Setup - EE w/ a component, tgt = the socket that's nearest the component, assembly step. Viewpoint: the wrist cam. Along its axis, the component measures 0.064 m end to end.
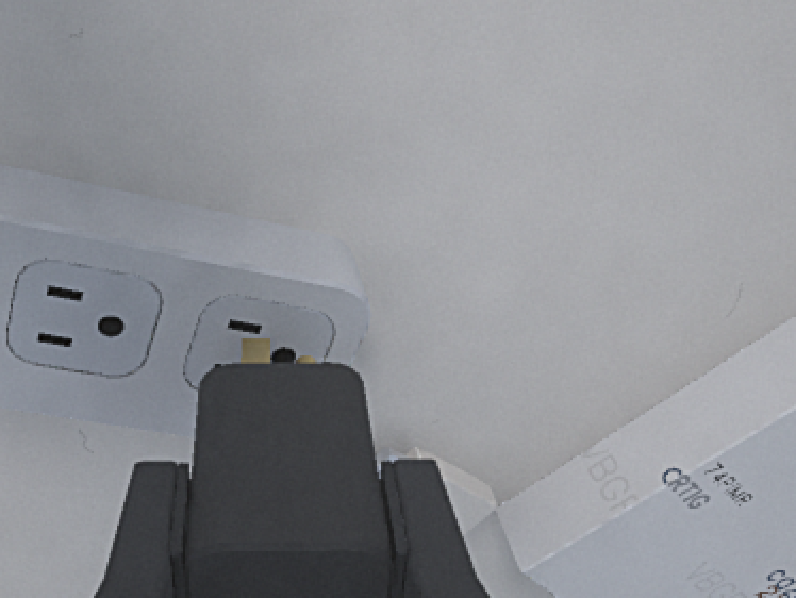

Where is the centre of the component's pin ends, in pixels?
(279, 362)
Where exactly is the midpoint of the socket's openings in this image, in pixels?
(258, 352)
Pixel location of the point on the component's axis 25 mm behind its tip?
(282, 440)
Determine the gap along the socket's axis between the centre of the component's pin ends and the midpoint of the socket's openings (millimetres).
2
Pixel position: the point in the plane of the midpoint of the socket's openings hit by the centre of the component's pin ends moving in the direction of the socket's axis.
(278, 356)
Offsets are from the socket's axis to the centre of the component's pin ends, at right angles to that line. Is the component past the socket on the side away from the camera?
Yes
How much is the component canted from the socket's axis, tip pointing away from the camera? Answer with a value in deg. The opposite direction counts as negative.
+2
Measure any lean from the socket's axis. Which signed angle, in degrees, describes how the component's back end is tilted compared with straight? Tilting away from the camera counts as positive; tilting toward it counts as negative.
-2°
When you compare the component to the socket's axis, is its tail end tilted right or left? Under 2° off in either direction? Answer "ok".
left
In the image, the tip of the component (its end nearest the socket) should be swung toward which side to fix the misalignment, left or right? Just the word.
left
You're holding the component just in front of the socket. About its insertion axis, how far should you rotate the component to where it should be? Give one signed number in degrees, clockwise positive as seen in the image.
+18°
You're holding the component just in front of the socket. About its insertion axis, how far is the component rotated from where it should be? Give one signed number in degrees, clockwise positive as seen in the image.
-18°
